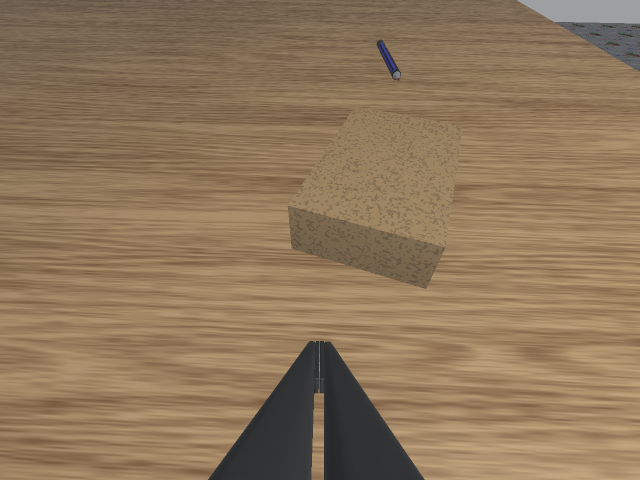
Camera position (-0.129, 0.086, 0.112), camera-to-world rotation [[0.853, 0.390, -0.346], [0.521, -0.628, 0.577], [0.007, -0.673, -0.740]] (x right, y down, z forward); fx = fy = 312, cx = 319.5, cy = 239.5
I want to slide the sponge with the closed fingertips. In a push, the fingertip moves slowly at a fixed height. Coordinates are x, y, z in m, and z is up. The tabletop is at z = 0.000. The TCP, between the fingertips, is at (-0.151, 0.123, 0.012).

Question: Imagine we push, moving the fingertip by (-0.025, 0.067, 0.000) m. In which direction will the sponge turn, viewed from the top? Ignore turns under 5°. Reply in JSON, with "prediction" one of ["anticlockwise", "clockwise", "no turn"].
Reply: {"prediction": "clockwise"}
